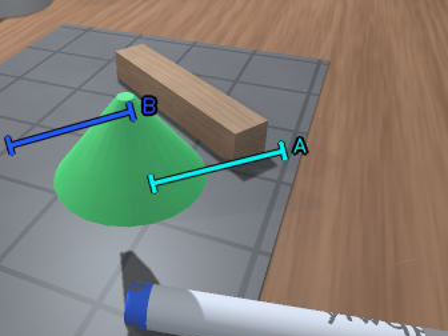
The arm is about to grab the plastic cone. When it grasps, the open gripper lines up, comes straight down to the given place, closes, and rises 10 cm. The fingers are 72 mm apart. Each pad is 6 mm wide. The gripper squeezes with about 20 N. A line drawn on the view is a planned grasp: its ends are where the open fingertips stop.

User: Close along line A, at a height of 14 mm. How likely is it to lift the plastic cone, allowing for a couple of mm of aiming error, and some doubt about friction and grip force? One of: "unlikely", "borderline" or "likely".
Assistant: unlikely
